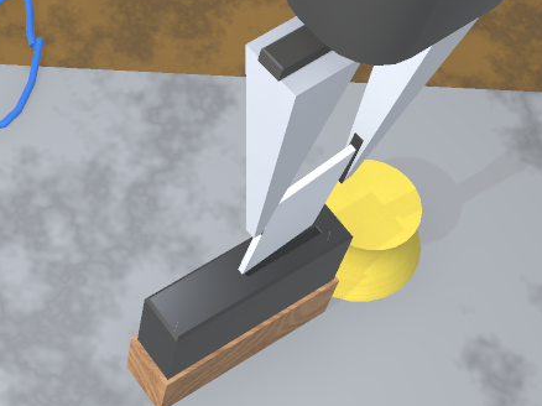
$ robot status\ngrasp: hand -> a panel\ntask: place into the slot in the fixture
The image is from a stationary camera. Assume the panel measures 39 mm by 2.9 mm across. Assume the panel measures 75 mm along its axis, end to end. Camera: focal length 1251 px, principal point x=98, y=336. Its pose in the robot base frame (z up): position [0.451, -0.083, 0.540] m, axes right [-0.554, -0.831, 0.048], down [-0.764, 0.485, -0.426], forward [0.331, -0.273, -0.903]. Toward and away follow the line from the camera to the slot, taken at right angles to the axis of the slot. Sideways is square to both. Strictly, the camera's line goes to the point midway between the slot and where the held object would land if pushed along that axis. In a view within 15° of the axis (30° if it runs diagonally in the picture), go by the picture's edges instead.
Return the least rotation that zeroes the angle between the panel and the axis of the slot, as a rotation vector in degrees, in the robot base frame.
[4, 7, 0]

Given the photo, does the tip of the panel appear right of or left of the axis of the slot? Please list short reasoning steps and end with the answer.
Tip at x=275, y=246, slot at x=282, y=250
Gap along the axis ≈ 3.2 mm
Pushed straight in, it lands at x=274, y=250
Its miss has a component of 7.6 px left
Scale that way ≈ 2.34 px/mm
Offset = 7.6 / 2.34 = 3.2 mm
Answer: Left

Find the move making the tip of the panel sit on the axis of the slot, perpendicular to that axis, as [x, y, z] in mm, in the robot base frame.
[-1.9, -2.9, 0.0]

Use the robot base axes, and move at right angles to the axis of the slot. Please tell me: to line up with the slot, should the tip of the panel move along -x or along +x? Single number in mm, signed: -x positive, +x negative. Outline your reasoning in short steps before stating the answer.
Move right ≈ 3.2 mm, along [-0.81, -0.58, 0.00]
Move farther from the camera ≈ 1.2 mm, along [0.58, -0.81, 0.00]
x: 3.2 × -0.81 + 1.2 × 0.58 = -1.9 mm
Answer: 1.9

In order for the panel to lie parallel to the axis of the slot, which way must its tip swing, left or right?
Right

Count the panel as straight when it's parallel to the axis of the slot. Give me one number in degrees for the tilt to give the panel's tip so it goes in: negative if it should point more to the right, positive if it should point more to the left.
-3°

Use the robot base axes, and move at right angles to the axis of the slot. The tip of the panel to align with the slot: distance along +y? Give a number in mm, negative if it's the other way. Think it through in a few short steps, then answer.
Move right ≈ 3.2 mm, along [-0.81, -0.58, 0.00]
Move farther from the camera ≈ 1.2 mm, along [0.58, -0.81, 0.00]
y: 3.2 × -0.58 + 1.2 × -0.81 = -2.8 mm
Answer: -2.8

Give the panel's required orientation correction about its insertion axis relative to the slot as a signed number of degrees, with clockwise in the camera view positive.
4°

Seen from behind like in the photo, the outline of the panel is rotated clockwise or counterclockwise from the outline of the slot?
counterclockwise

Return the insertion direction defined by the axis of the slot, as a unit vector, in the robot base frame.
[0.00, 0.00, -1.00]

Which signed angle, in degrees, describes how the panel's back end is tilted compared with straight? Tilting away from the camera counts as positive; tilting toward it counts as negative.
-8°

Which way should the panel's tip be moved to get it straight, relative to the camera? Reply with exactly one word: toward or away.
toward
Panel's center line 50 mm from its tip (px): x=299, y=201
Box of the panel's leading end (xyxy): [238, 219, 312, 274]
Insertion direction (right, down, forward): [-0.05, 0.43, 0.90]
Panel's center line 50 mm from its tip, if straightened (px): x=297, y=184
